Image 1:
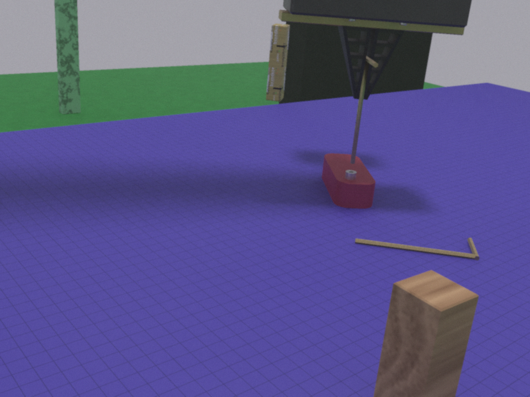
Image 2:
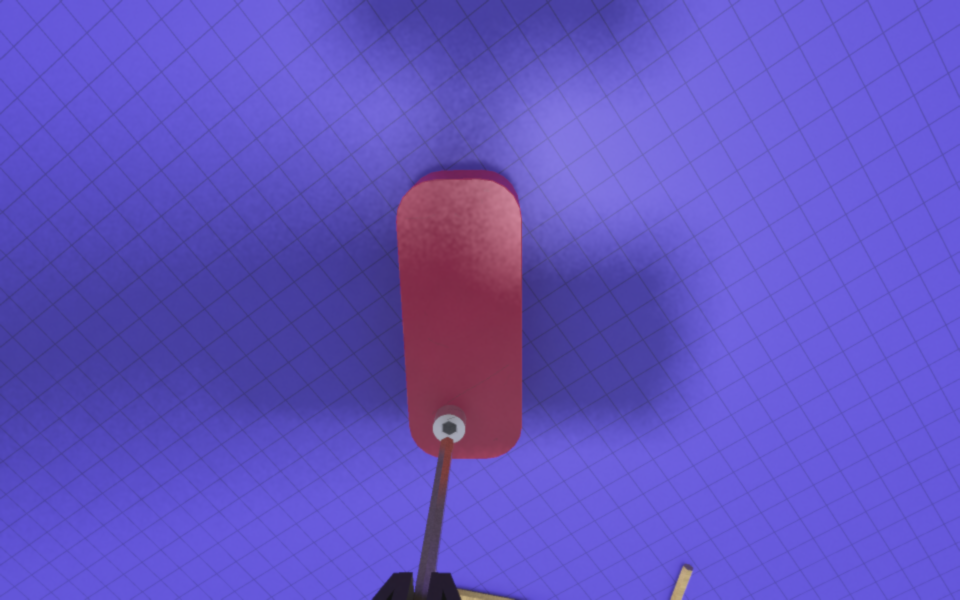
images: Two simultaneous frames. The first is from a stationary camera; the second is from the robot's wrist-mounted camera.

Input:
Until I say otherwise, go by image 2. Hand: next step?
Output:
It's lined up and straight, so slide it straight in.
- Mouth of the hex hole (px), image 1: [351, 171]
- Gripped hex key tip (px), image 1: [352, 163]
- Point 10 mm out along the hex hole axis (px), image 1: [352, 158]
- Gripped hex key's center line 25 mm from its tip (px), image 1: [356, 130]
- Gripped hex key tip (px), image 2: [447, 442]
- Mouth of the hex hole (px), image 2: [449, 429]
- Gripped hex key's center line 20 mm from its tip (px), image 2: [439, 492]
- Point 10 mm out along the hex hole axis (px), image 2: [445, 450]
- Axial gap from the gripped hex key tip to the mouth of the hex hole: 6.5 mm
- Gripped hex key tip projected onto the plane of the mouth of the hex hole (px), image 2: [449, 428]
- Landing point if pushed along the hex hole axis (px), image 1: [351, 171]
